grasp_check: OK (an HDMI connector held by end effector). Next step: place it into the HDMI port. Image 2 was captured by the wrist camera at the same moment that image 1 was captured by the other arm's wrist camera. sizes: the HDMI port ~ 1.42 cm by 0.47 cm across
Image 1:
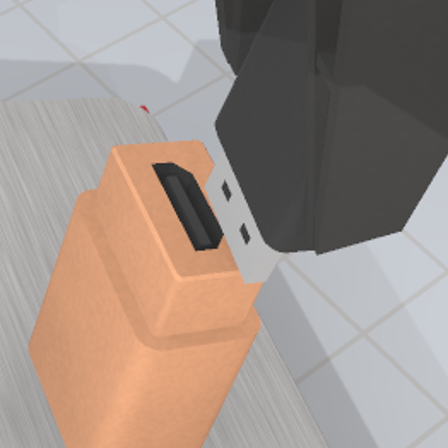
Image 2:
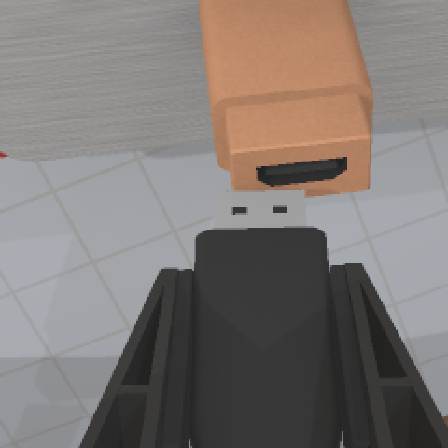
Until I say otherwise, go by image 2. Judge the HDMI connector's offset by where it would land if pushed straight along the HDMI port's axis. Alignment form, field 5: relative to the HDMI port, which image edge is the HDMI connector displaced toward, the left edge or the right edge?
Left edge
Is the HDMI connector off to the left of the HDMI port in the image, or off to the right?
It's off to the left.
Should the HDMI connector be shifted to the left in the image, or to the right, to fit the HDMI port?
It should be shifted to the right.
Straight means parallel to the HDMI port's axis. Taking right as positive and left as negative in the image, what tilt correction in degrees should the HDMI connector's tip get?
-5°
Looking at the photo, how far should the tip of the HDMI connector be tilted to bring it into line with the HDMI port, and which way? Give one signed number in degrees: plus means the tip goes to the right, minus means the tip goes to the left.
-5°
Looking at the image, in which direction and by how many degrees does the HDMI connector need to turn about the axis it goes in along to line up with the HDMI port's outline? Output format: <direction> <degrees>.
counterclockwise 2
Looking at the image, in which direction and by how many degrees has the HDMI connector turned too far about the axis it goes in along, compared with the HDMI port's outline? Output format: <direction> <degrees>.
clockwise 2
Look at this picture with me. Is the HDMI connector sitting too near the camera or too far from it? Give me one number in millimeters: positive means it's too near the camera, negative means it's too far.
-2.3 mm
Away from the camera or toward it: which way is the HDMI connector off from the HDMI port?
away
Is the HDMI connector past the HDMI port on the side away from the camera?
Yes
